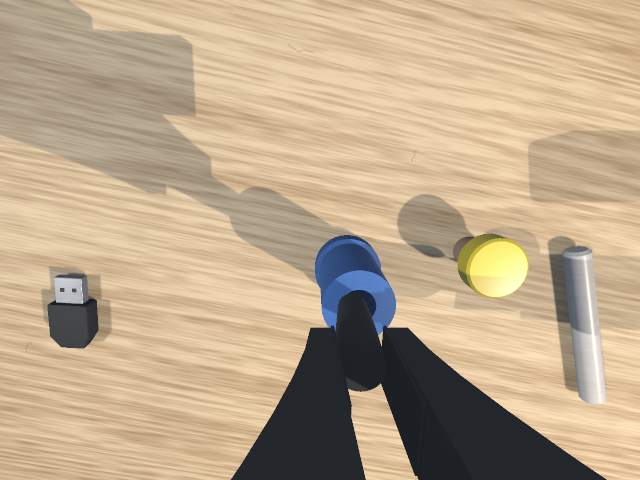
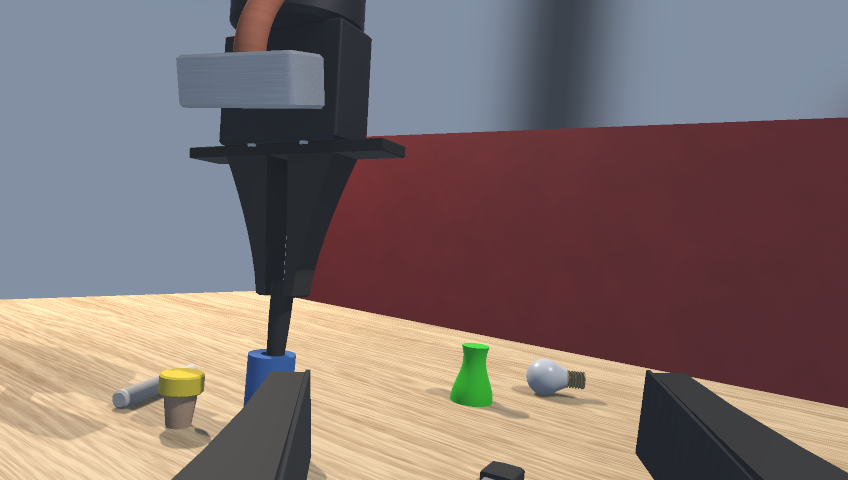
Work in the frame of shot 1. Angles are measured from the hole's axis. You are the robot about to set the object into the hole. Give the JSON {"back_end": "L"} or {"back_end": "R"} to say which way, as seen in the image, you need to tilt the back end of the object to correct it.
{"back_end": "R"}
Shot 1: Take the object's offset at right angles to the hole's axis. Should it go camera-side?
No.
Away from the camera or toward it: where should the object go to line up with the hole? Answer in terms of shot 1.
Away from it
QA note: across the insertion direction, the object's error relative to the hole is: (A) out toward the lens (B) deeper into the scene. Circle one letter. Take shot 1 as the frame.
A
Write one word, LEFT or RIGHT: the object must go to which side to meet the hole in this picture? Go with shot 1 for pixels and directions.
RIGHT
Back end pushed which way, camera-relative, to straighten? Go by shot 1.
Away from the camera.
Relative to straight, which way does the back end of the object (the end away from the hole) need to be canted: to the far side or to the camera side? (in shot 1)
Far side
